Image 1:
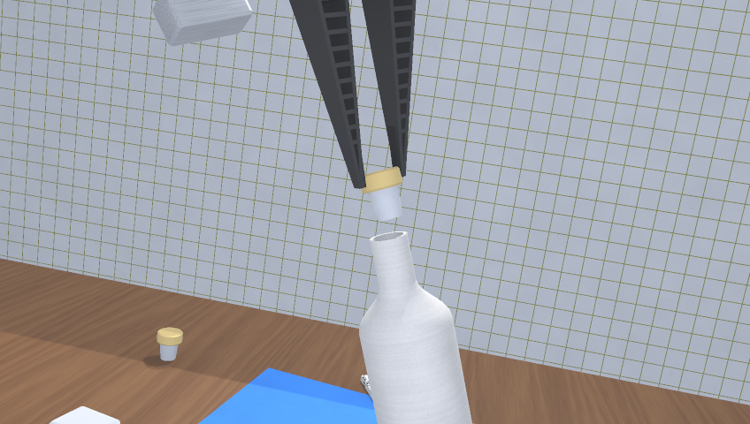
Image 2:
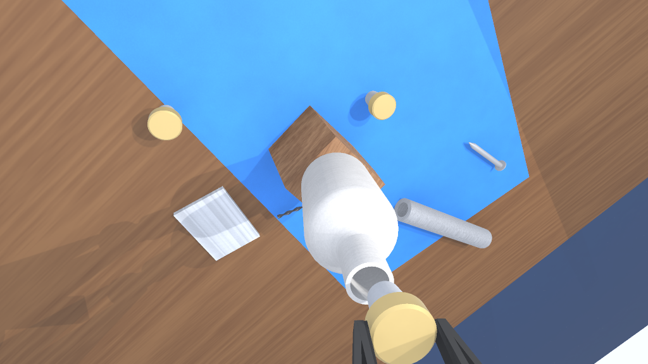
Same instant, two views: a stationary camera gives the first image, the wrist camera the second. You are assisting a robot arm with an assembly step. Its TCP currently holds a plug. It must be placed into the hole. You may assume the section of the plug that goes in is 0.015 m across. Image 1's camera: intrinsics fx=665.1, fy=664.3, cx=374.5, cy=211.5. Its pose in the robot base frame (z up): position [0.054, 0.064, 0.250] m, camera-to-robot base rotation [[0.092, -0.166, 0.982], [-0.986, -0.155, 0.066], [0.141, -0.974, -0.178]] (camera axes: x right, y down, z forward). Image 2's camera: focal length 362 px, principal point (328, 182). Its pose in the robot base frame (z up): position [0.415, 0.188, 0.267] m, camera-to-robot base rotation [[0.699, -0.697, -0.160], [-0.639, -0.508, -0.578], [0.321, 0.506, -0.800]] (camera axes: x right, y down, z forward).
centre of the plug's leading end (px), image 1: (390, 218)
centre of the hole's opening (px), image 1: (388, 236)
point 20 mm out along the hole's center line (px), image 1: (380, 196)
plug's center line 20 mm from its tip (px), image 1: (380, 179)
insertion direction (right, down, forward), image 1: [0.19, 0.97, 0.15]
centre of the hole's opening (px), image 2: (369, 283)
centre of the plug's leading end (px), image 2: (383, 296)
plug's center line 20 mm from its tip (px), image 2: (400, 329)
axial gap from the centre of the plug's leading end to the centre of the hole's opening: 8.3 mm
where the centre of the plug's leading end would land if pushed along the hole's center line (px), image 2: (378, 283)
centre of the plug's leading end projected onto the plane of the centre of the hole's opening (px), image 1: (393, 234)

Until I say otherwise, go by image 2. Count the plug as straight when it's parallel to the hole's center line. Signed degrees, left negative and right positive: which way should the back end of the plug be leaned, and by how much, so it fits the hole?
-3°

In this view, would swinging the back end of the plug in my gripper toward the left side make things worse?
No

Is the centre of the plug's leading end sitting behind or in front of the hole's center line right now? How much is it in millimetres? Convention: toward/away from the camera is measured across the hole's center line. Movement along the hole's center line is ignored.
behind, 1.2 mm

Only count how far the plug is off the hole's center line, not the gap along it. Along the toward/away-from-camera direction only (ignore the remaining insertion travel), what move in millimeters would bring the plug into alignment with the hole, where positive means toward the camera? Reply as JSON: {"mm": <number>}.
{"mm": 1.2}

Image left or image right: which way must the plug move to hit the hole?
Image left

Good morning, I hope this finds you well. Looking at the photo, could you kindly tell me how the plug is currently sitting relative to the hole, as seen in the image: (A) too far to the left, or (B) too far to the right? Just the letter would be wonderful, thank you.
B

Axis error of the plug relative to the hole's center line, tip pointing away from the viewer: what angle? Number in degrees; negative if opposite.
+6

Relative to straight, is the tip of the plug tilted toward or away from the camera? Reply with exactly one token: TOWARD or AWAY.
AWAY

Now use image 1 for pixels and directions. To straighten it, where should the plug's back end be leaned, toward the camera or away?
It should be leaned toward the camera.

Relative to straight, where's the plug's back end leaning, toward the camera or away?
It's leaning away from the camera.
